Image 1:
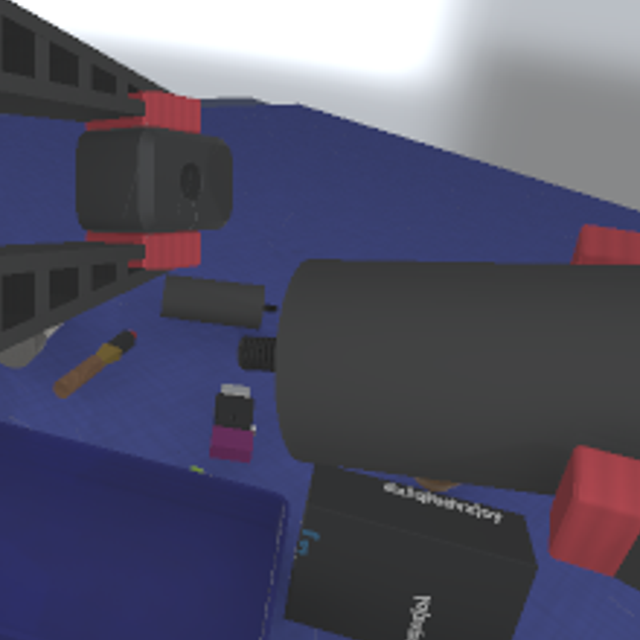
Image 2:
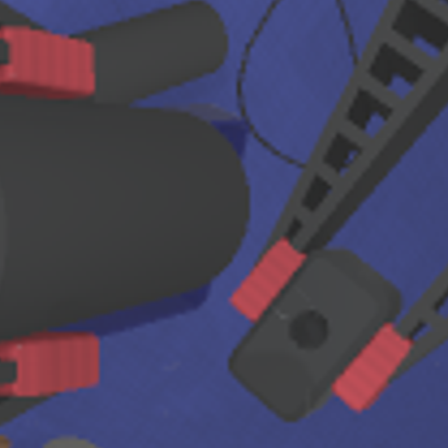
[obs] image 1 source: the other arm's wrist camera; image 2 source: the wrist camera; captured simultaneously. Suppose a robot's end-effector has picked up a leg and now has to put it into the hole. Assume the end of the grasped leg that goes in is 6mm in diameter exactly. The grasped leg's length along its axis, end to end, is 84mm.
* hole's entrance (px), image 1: (191, 181)
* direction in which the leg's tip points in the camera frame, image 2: [0.44, -0.11, 0.89]
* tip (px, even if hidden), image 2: (190, 200)
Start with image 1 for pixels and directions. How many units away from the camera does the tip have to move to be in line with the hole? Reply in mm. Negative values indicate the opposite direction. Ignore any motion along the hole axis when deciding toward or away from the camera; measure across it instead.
5
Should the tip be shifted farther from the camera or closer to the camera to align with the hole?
farther
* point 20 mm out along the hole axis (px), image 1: (287, 179)
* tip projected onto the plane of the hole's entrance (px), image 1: (168, 343)
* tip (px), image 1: (243, 352)
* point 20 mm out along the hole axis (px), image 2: (277, 339)
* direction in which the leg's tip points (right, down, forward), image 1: [-0.91, 0.02, 0.42]
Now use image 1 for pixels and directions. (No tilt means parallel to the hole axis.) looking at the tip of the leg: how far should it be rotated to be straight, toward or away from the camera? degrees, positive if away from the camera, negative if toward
+4°
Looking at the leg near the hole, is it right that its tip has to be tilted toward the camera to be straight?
No
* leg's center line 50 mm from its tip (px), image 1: (571, 377)
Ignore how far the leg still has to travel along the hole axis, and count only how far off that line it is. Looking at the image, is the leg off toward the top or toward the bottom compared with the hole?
It's off toward the bottom of the image.
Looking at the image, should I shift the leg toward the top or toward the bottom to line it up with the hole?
Shift it toward the top of the image.
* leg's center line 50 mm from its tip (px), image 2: (48, 213)
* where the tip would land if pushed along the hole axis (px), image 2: (219, 203)
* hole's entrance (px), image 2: (308, 329)
